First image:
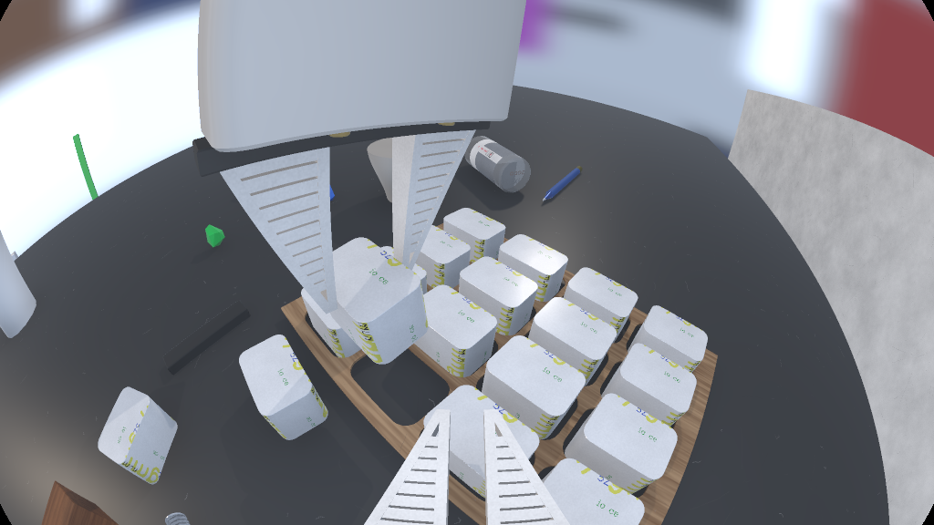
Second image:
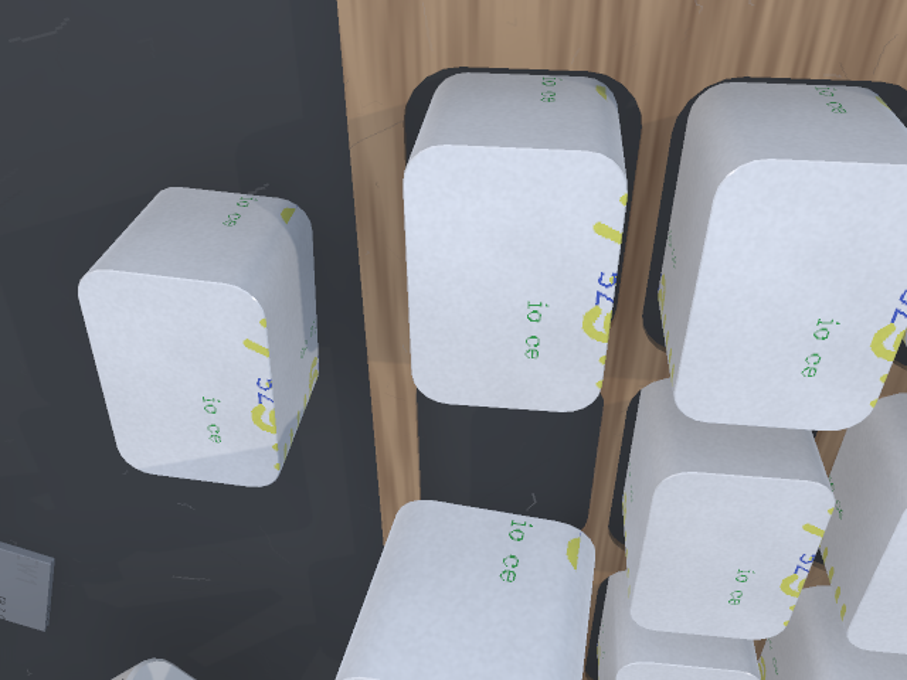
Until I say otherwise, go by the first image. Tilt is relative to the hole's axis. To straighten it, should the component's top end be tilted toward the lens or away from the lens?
Away from the lens, 3 degrees.
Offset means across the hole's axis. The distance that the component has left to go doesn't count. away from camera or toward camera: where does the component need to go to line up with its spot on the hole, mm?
toward camera, 7.3 mm
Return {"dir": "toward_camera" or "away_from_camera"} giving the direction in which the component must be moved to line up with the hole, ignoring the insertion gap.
{"dir": "toward_camera"}
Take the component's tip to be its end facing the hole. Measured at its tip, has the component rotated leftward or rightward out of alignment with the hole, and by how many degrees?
Rightward, 5°
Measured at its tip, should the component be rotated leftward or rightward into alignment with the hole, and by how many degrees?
Leftward, 5°
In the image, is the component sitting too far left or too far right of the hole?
Left
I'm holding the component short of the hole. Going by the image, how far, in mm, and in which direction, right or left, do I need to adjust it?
4.3 mm, right
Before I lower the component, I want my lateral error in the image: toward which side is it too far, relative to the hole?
The left.
